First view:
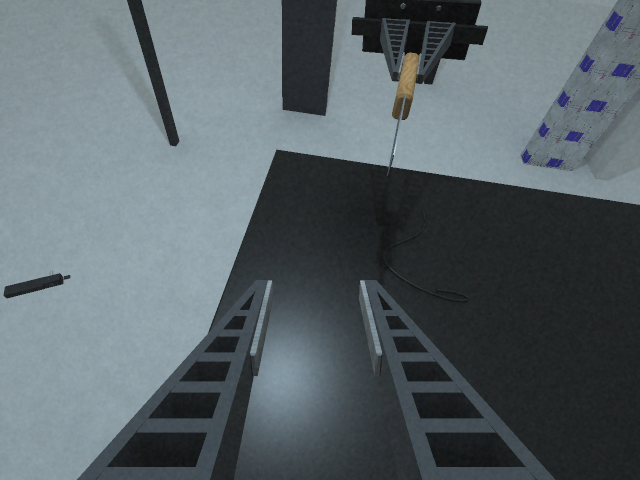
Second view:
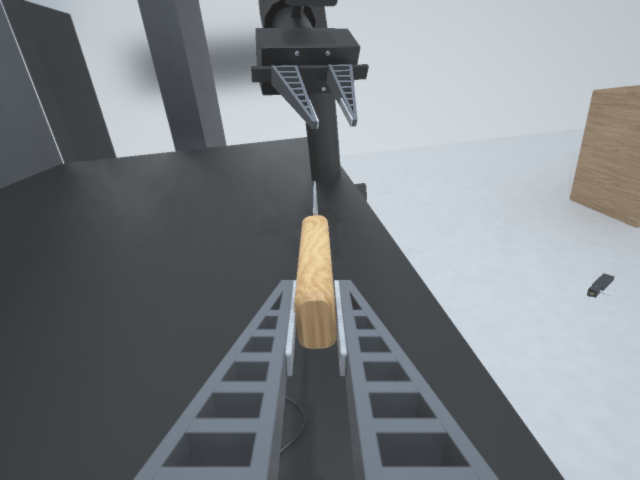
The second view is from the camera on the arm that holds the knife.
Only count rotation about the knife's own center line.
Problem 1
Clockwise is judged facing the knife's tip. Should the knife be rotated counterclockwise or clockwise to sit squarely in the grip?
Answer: counterclockwise
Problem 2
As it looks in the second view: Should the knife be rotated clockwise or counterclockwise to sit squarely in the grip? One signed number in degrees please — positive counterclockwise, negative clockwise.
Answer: -4
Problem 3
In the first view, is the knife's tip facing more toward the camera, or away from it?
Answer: toward
